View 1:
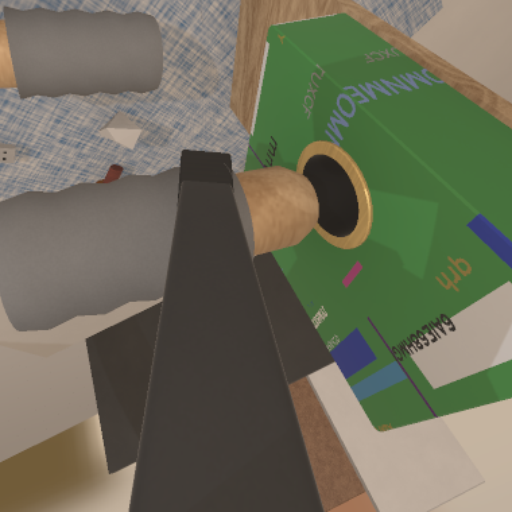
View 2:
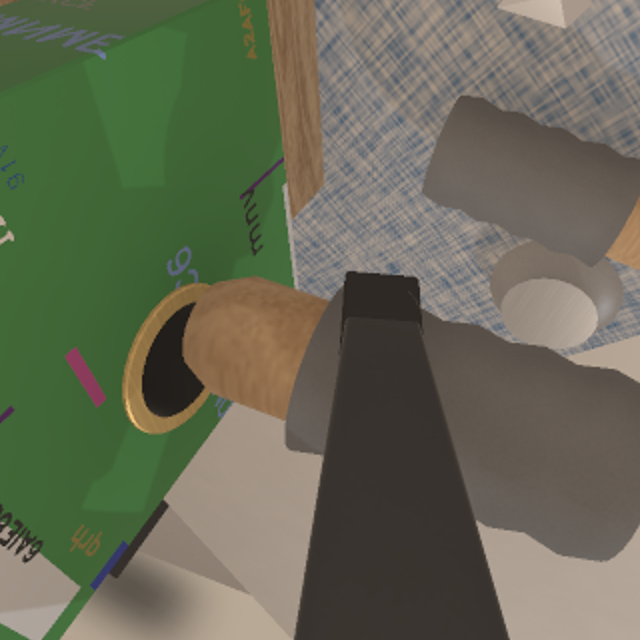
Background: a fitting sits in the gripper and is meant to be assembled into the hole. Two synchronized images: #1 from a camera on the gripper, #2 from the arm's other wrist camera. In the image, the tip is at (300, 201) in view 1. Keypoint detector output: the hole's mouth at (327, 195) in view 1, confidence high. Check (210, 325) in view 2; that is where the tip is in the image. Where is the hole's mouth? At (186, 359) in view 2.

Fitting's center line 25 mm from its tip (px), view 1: (239, 215)
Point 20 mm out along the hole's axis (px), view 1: (276, 212)
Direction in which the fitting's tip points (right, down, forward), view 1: [0.94, -0.18, 0.29]
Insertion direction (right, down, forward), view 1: [0.93, -0.27, 0.25]
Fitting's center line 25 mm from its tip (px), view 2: (305, 359)
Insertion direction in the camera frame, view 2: [-0.93, -0.29, 0.24]
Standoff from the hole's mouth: 4.9 mm
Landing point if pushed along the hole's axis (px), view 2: (192, 319)
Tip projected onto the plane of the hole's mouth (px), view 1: (311, 198)
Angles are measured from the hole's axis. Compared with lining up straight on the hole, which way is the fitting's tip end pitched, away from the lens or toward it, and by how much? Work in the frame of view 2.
Toward the lens, 6°
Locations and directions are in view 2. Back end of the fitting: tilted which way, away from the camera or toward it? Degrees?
Away from the camera, 6°
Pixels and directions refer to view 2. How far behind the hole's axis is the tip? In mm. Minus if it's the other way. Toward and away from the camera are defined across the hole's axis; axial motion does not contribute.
-3.7
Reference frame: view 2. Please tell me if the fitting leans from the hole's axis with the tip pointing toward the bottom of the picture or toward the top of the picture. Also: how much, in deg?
1 degree up
